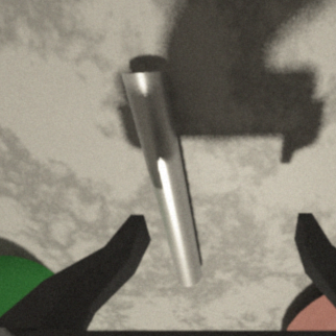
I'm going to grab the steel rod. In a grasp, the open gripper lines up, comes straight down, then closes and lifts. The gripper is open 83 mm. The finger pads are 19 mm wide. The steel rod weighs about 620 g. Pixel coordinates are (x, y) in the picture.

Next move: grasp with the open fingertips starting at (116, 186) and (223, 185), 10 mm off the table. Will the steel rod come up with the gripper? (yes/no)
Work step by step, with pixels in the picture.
Way in: clear.
The fingers overlap it by 14 mm from their tips.
Width at the pads: 24 mm
Once gripped, the pads press on it head-on.
Weight: about 620 g
Center of mass: (172, 201), 12 mm horizontally from the middle of where it's gripped
The pads can hold that.
Answer: yes
